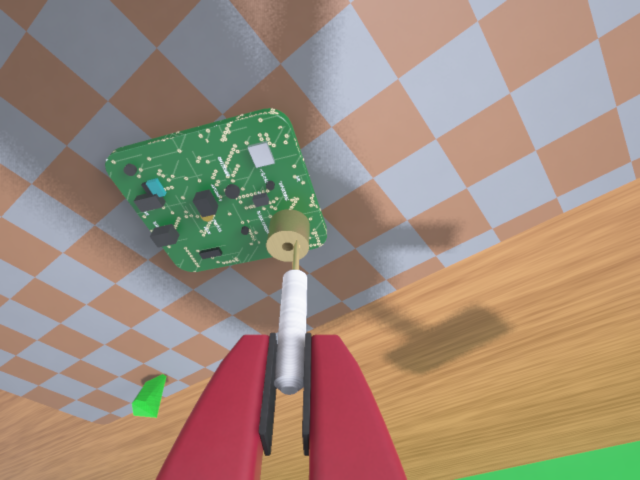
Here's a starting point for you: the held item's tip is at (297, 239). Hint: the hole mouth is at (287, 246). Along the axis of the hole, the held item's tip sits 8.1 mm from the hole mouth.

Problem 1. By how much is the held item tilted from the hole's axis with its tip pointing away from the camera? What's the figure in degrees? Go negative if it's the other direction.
2
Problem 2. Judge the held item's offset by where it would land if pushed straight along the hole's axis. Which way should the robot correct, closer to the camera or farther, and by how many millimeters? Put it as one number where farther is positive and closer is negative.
+11.8 mm
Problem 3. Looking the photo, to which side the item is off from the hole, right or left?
Right
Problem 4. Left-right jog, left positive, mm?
3.7 mm
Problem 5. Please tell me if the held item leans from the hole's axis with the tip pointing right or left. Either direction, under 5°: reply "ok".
ok
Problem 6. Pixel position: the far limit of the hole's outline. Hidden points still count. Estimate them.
(287, 251)
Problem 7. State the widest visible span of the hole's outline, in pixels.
12
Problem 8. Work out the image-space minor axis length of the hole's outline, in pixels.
9
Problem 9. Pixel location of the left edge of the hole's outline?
(281, 246)
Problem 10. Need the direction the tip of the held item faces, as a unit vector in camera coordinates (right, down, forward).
[-0.01, -0.64, 0.77]
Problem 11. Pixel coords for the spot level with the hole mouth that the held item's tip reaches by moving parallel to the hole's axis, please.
(297, 226)
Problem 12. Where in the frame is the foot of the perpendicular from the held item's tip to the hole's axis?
(286, 259)
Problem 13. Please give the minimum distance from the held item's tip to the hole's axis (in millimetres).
12.3
